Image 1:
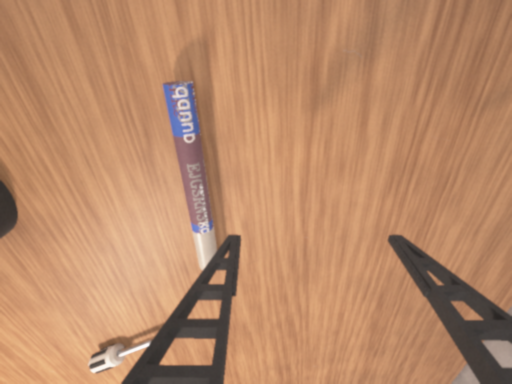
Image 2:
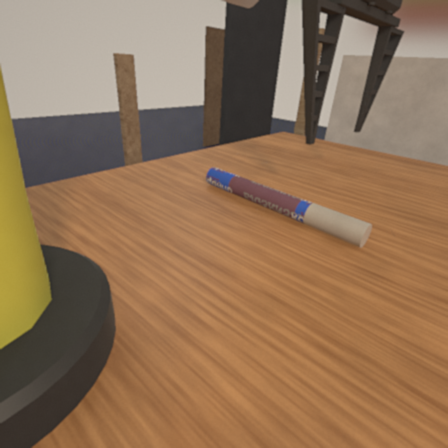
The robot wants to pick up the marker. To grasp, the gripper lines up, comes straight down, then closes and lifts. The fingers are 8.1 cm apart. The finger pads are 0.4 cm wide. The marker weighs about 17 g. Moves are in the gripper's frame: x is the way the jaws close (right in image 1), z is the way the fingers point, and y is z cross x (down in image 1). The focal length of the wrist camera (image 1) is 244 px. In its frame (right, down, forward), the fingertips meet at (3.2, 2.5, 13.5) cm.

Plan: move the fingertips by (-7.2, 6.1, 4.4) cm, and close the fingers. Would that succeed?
Yes.

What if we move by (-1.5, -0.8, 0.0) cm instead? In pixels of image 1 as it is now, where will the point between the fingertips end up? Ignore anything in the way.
(287, 226)

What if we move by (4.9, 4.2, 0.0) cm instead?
(382, 287)

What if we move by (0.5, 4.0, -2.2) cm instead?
(322, 317)

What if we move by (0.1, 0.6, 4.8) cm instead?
(301, 198)

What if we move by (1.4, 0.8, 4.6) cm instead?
(320, 202)

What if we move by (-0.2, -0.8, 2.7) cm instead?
(304, 199)
